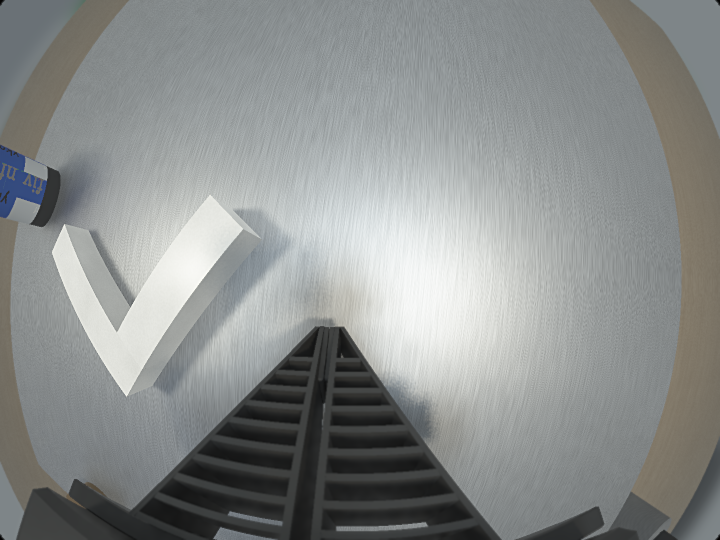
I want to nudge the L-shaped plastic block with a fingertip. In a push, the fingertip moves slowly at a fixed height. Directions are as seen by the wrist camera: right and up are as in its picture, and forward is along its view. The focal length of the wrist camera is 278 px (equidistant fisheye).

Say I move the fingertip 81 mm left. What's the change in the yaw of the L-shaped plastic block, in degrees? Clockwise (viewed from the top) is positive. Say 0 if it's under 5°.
0

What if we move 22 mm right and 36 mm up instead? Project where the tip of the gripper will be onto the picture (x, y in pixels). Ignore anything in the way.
(392, 238)

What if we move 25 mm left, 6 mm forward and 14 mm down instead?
(271, 368)

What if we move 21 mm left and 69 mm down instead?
(290, 480)

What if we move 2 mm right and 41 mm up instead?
(336, 224)
